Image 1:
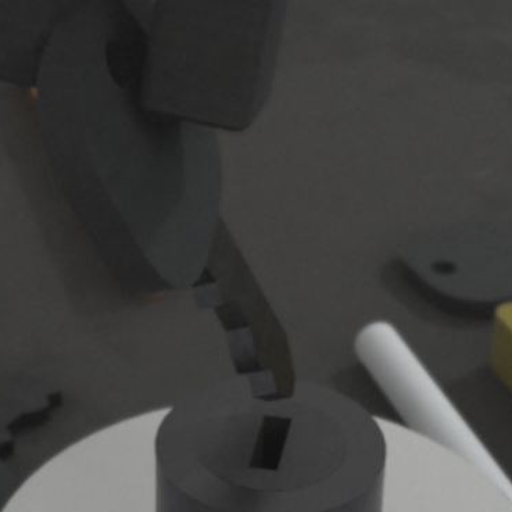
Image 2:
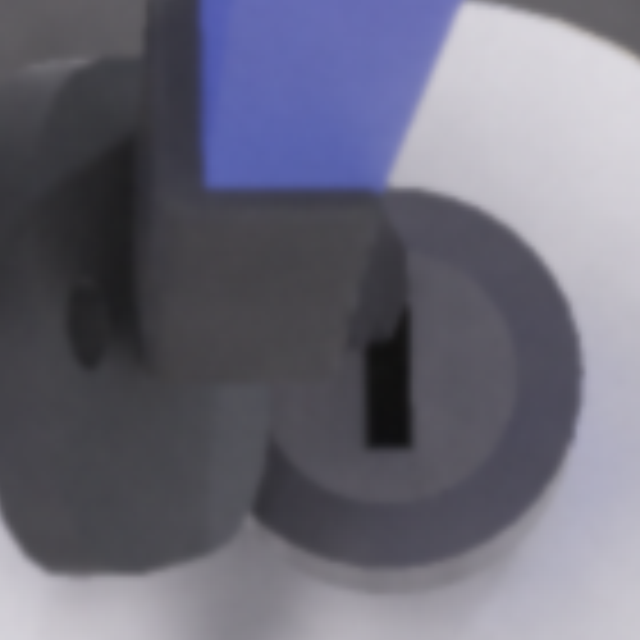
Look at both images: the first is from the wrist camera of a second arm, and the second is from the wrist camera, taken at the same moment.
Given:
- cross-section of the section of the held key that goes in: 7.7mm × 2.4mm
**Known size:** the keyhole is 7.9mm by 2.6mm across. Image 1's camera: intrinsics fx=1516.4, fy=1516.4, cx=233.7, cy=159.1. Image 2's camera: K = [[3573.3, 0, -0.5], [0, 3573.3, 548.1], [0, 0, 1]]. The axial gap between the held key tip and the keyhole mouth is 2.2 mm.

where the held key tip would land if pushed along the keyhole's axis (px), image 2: [387, 281]
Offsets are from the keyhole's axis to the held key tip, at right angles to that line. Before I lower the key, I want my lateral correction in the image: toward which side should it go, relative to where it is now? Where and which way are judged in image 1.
The left.
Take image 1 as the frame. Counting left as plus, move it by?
1 mm
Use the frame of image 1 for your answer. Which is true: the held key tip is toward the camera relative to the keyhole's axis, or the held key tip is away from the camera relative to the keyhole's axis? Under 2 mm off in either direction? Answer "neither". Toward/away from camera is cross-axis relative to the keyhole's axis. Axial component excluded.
away
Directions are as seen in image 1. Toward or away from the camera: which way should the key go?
Toward the camera
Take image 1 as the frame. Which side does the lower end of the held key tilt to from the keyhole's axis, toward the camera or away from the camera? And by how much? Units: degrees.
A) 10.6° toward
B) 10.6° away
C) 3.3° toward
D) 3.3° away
B
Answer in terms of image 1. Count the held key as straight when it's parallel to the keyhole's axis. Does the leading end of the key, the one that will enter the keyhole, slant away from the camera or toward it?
away
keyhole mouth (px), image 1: [270, 442]
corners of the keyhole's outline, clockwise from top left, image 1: [264, 415], [292, 419], [277, 471], [247, 467]
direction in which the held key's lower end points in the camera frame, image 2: [0.48, -0.13, 0.87]
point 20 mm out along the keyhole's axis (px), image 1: [276, 246]
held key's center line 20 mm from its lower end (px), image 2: [225, 298]
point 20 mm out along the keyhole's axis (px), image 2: [381, 306]
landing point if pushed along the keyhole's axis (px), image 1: [281, 410]
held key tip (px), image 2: [386, 273]
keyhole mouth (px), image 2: [387, 376]
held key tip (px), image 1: [282, 390]
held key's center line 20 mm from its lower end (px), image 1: [192, 232]
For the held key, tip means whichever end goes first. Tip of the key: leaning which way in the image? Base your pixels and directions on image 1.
Right
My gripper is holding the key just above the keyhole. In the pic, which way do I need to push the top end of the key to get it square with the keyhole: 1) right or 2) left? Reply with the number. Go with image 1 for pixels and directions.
1
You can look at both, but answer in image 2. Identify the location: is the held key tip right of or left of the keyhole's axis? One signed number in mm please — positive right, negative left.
0
